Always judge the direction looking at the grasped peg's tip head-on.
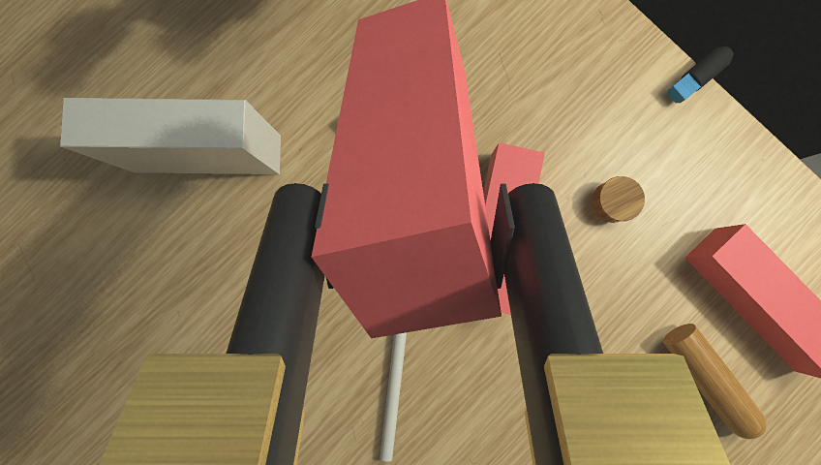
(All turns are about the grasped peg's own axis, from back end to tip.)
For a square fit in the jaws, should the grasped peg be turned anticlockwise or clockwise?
anticlockwise
